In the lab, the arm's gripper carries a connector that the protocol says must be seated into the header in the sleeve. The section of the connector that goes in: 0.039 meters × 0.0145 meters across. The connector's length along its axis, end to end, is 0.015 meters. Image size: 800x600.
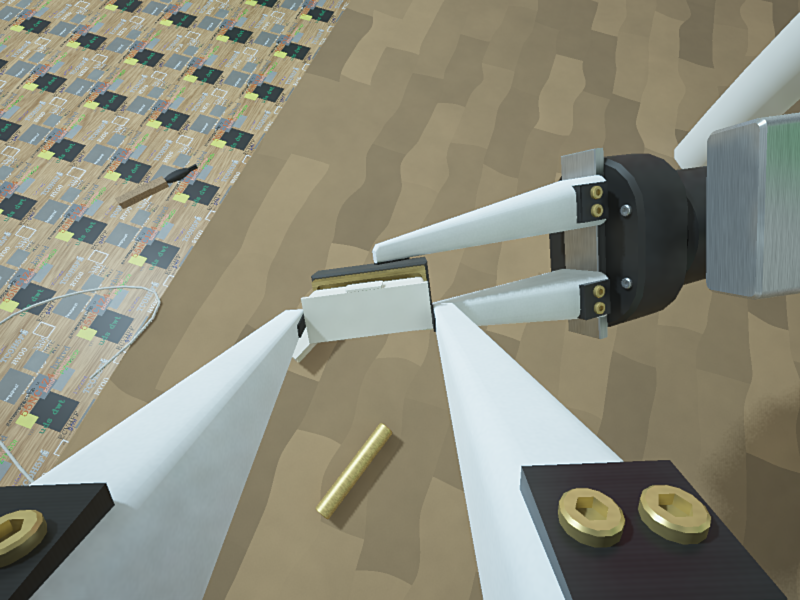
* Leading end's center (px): (370, 303)
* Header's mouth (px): (371, 298)
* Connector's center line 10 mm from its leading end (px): (368, 310)
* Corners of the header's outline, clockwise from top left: (316, 285), (421, 272), (426, 311), (322, 324)
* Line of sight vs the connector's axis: 13°
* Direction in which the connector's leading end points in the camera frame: [0.00, -0.23, 0.97]
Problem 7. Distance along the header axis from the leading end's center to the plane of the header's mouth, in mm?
Can't tell exactly when looking along the axis: probably 7 to 24 mm. A side view would settle it.
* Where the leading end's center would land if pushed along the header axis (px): (372, 298)
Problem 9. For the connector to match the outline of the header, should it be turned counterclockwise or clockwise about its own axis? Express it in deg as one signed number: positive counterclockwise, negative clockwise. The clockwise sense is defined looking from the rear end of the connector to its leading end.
0
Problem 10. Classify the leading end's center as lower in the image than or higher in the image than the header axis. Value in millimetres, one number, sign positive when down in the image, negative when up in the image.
-0.2
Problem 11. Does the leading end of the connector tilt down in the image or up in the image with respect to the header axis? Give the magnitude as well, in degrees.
0°
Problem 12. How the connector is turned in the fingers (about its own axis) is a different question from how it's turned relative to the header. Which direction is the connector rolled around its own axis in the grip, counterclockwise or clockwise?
Counterclockwise
